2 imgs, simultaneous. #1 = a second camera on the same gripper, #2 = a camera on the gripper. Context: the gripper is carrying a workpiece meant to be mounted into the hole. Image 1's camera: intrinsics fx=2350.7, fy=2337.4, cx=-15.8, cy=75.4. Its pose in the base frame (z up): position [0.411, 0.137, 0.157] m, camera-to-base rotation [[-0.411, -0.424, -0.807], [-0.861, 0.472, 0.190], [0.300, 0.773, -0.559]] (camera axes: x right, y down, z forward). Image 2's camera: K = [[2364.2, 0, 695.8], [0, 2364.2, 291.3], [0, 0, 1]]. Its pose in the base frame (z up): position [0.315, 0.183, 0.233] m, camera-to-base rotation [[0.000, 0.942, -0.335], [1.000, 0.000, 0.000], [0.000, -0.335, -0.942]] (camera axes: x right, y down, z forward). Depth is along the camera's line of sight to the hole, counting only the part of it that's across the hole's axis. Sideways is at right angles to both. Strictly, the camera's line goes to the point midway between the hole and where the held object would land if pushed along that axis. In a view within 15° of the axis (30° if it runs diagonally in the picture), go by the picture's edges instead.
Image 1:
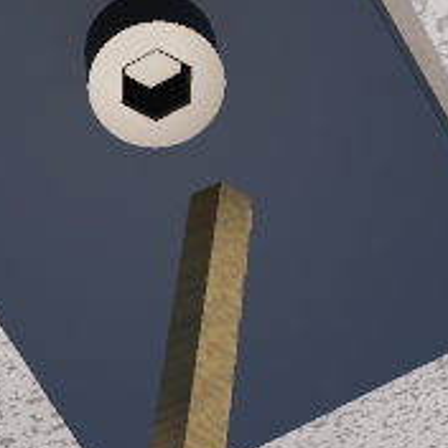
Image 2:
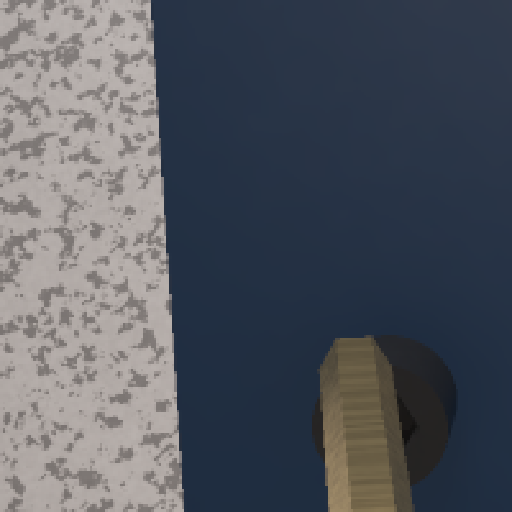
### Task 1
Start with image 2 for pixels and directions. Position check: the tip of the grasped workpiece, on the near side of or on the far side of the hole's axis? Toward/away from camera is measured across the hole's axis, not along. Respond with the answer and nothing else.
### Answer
near side
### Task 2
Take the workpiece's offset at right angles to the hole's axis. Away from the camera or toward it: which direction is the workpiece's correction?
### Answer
Away from the camera.
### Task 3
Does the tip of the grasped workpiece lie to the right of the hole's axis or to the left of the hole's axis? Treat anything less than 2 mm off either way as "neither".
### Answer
left
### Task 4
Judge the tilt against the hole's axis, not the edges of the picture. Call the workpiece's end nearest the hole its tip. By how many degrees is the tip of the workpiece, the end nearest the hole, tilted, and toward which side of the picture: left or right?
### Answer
10° to the left
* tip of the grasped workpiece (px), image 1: x=220, y=209
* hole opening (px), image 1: x=156, y=85
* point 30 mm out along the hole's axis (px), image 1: x=190, y=269
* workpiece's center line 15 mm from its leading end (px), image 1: x=205, y=320
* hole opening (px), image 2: x=380, y=428
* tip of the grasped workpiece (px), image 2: x=355, y=365
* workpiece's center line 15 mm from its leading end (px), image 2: x=363, y=442
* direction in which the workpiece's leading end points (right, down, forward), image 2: [-0.17, -0.30, 0.94]
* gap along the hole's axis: 8.1 mm
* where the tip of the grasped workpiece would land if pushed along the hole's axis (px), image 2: x=370, y=330
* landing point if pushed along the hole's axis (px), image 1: x=210, y=162
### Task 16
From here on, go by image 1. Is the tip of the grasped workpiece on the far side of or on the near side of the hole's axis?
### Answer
far side
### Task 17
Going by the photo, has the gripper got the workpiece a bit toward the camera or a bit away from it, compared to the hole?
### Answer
A bit away from the camera, 7.0 mm.
